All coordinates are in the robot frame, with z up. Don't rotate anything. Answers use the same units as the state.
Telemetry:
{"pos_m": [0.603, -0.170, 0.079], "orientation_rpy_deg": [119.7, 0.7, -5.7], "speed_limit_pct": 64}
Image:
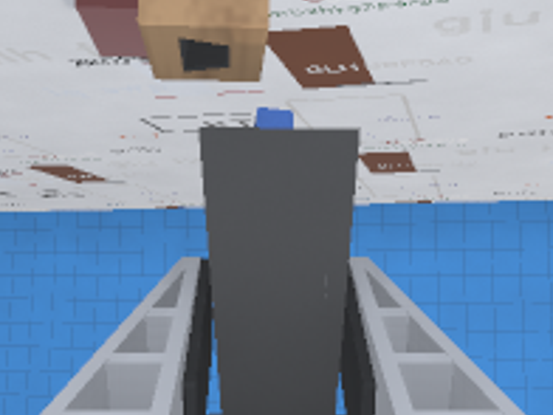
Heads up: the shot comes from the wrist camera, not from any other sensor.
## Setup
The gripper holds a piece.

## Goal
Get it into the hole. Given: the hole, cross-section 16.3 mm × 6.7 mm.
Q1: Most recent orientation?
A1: [119.7, 0.7, -5.7]
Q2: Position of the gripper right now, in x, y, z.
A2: [0.603, -0.170, 0.079]
